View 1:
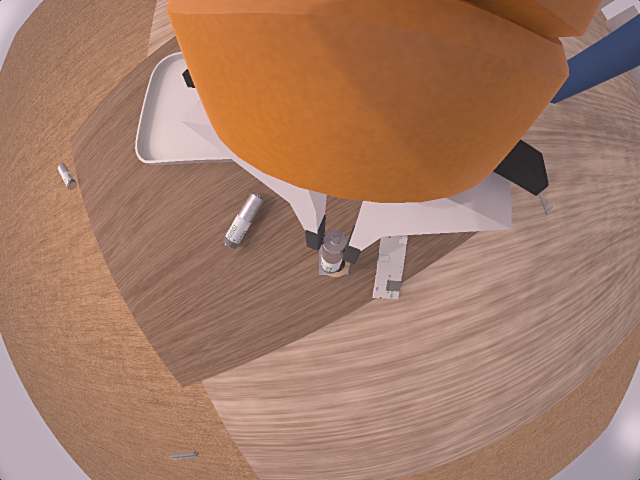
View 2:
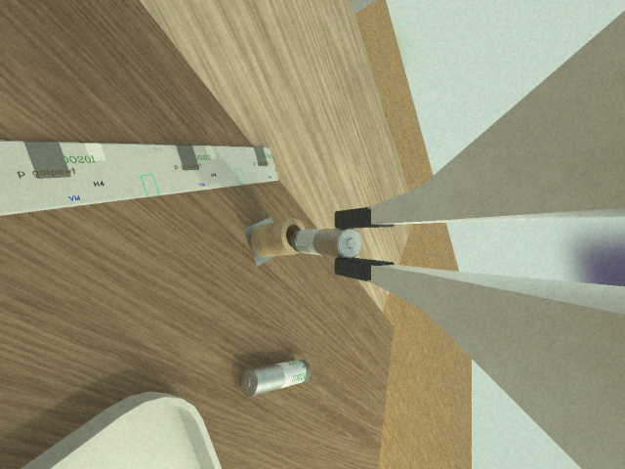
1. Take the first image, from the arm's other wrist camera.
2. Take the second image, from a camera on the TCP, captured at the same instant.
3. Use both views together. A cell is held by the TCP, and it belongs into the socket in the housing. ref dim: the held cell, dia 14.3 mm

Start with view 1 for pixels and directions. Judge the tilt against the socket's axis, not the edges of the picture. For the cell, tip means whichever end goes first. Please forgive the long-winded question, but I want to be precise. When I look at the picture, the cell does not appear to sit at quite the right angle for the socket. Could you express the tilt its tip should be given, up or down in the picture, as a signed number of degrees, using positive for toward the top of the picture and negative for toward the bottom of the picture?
+21°
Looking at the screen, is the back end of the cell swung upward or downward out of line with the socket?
upward
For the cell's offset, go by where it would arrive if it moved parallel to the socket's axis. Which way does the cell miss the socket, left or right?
left
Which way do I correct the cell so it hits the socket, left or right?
right
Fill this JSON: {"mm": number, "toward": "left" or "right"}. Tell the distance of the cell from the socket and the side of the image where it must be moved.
{"mm": 4.1, "toward": "right"}
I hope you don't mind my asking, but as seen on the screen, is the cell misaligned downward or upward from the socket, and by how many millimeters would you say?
Downward, 1.3 mm
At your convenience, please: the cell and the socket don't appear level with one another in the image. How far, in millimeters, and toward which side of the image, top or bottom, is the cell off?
Toward the bottom, 1.3 mm
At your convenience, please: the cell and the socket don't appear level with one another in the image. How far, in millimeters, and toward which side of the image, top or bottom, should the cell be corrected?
Toward the top, 1.3 mm
